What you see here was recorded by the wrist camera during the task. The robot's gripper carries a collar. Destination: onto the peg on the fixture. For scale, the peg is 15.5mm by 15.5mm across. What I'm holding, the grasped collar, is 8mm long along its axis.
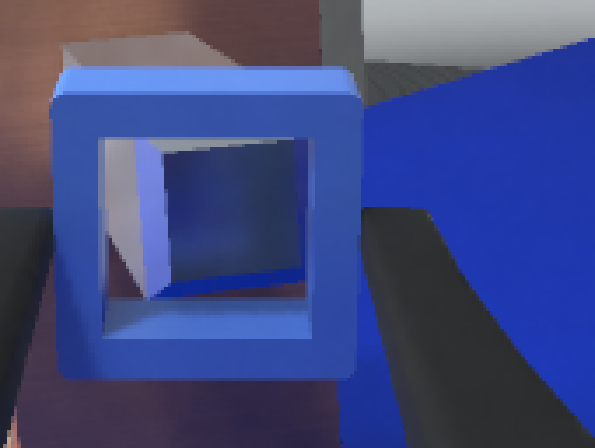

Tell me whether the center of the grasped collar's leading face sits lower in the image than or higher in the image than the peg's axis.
Higher
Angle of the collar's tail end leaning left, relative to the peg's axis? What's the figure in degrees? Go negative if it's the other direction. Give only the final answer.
12
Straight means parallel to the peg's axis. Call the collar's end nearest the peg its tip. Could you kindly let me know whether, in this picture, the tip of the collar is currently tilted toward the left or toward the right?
The tip is tilted toward the right.
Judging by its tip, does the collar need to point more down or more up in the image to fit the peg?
down
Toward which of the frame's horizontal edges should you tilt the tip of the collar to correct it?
Toward the bottom edge
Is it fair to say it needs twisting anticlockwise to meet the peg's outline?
Yes
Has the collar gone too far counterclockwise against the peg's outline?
No
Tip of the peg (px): (232, 211)
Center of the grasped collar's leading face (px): (206, 206)
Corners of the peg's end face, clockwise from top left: (162, 152), (293, 139), (300, 267), (171, 282)
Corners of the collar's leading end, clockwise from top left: (58, 67), (354, 67), (346, 338), (66, 338)
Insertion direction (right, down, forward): [-0.20, -0.18, 0.96]
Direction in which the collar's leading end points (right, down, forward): [0.00, -0.29, 0.96]
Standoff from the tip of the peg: 5.9 mm
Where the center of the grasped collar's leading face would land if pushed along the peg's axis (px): (192, 190)
